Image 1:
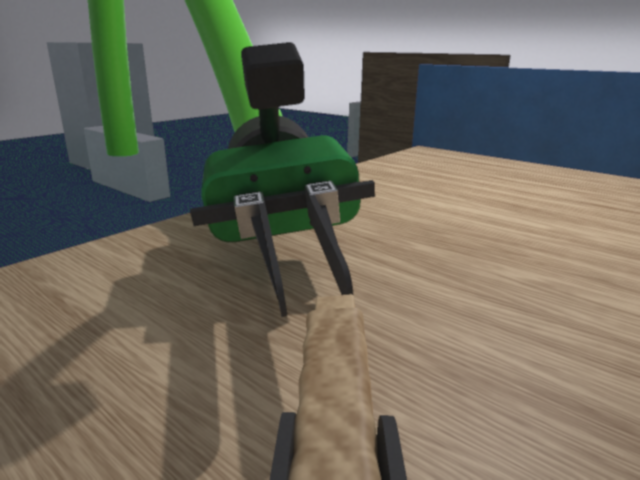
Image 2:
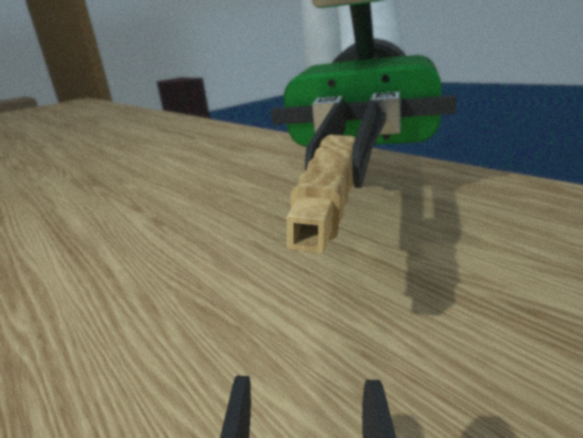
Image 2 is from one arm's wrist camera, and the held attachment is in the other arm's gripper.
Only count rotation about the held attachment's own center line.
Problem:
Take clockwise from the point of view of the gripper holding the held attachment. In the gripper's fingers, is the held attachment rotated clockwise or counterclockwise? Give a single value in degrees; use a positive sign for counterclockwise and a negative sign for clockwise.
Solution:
7

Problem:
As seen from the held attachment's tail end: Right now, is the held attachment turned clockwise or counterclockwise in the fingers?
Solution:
Counterclockwise

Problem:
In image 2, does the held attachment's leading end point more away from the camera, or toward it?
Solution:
Toward

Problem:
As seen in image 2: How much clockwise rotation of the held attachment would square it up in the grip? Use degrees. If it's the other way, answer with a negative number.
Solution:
-7

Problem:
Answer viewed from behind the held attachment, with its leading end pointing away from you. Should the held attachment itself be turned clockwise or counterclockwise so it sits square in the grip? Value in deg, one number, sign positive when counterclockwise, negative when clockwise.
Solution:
-7
